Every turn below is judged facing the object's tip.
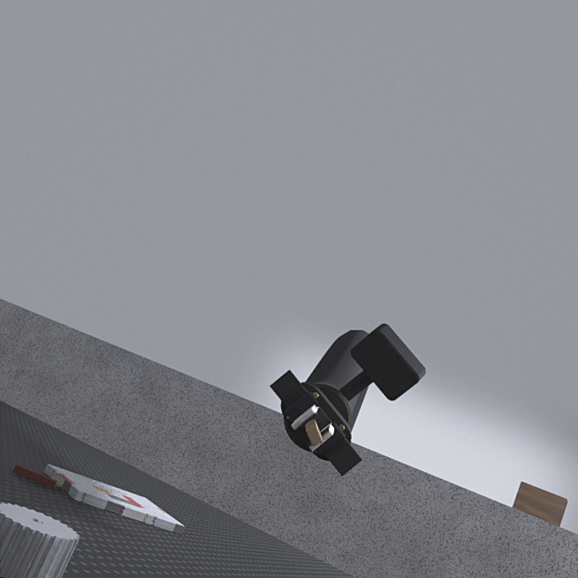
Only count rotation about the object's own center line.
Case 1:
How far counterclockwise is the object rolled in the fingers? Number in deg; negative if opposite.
-17

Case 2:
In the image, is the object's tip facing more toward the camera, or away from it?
toward
